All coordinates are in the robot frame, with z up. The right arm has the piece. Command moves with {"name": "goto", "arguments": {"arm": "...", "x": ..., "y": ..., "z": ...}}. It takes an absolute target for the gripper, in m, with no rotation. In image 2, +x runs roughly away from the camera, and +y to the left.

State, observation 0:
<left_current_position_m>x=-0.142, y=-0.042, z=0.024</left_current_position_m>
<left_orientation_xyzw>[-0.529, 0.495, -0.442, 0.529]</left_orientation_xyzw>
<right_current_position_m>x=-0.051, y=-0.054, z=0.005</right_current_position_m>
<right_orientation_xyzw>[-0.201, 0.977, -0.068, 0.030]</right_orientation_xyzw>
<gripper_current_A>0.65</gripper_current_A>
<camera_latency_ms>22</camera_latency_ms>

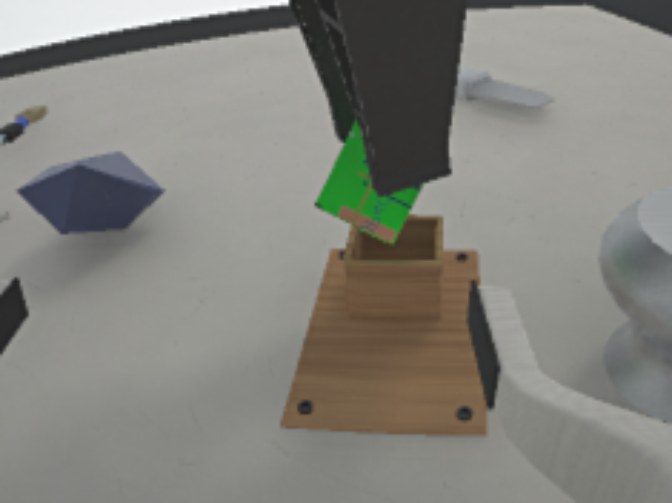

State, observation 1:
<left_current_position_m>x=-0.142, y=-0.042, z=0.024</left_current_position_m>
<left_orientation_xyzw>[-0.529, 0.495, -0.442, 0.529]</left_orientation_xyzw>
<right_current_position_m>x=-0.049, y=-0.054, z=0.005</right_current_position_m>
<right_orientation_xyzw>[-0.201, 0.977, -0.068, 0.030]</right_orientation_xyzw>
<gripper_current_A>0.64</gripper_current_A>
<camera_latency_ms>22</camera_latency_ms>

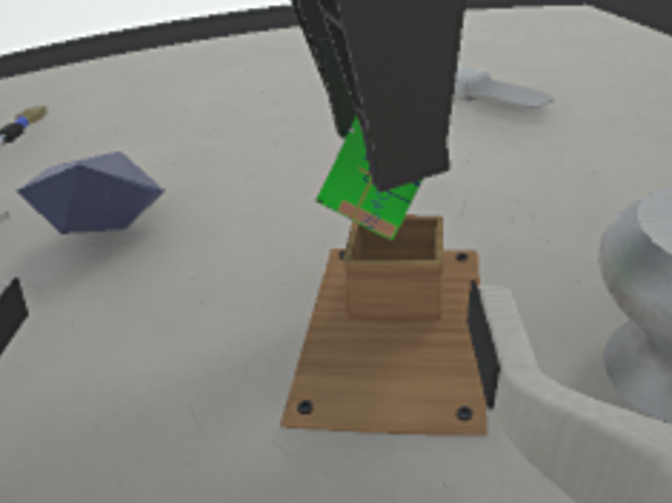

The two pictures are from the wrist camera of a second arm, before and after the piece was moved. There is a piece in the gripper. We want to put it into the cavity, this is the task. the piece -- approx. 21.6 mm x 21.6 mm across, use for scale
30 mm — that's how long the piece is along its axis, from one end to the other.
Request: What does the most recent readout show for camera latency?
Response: 22 ms

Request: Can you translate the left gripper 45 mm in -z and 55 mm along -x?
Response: {"name": "goto", "arguments": {"arm": "left", "x": -0.197, "y": -0.042, "z": -0.021}}
